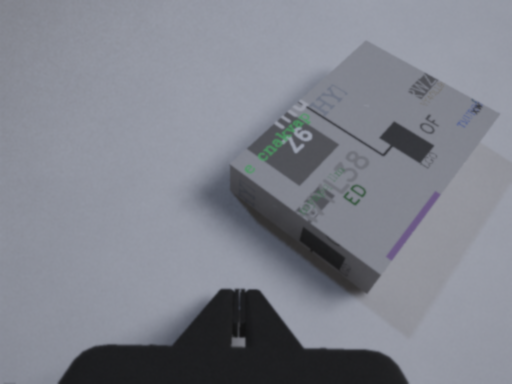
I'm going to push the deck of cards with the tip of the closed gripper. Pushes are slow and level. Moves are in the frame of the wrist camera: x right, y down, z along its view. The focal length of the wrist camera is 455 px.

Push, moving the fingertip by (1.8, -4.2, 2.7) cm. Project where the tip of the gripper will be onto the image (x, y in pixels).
(285, 178)

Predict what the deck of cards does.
It slides, and turns clockwise by about 10° (seen from above).
